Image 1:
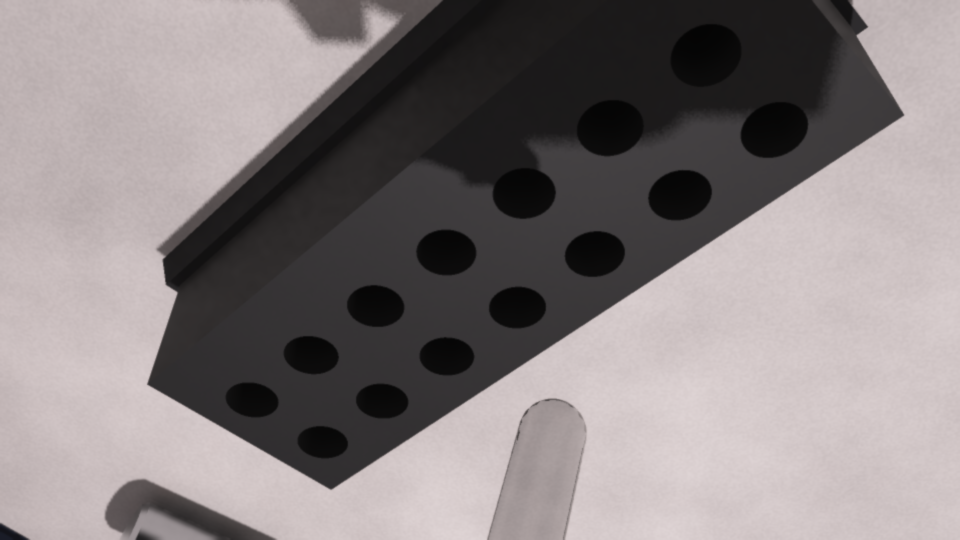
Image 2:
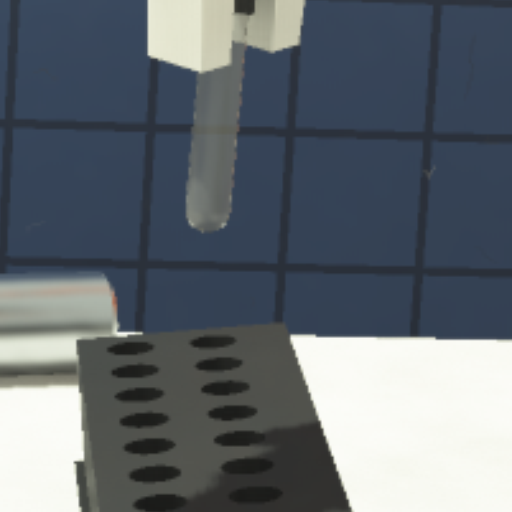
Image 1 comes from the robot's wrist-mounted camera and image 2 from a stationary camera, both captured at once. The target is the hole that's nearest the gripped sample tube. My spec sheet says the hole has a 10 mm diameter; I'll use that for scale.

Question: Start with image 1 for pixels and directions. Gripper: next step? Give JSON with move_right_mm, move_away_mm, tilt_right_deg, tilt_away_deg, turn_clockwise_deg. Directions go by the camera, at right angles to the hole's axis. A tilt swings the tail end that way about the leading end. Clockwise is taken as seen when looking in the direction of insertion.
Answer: {"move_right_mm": -2.6, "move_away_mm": -3.3, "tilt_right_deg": 14, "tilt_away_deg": 1, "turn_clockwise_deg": 0}

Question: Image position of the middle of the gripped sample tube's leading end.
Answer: (558, 407)

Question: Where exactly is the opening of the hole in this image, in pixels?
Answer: (524, 193)

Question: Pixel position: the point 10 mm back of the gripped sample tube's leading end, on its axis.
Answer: (543, 469)

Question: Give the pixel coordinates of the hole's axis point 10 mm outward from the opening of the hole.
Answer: (526, 233)

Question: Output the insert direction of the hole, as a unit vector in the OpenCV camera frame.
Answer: [0.00, -0.65, 0.76]

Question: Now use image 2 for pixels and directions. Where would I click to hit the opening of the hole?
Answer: (239, 438)

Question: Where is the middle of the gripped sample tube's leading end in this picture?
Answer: (205, 231)

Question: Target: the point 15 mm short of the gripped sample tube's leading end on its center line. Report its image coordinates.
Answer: (212, 153)

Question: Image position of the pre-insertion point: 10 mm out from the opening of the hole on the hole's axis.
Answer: (236, 389)

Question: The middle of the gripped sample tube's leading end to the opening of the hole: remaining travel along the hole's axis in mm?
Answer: 42 mm

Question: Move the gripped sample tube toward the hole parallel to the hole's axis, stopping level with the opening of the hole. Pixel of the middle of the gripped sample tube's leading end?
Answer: (218, 440)

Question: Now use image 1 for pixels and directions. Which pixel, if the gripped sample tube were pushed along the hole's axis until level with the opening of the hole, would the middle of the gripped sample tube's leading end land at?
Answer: (541, 209)

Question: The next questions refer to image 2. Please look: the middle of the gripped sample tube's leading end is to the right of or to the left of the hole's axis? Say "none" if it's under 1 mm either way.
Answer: left
